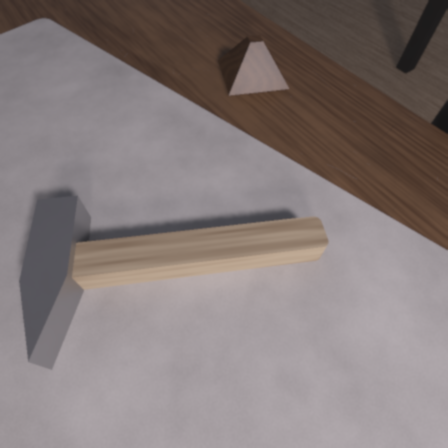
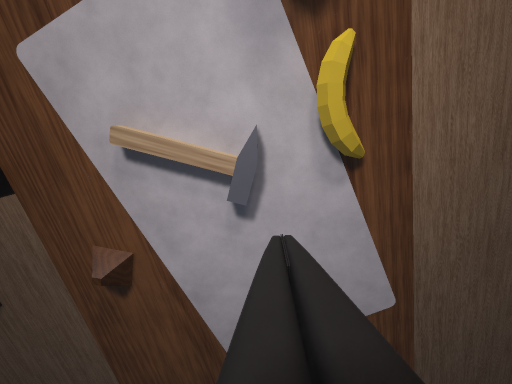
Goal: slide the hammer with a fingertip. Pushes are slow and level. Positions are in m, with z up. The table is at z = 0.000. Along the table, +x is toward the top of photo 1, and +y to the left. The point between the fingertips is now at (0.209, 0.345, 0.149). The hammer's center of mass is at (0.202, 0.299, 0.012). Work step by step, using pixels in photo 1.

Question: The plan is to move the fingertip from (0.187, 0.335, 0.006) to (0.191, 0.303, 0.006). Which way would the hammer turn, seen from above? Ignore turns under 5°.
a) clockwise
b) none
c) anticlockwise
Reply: Center of mass: (71, 260)
Path: (6, 288) to (62, 281)
Looking along the push, its line passes 0.010 m right of the center of mass.
Pushing on the right turns it counterclockwise.
Answer: c
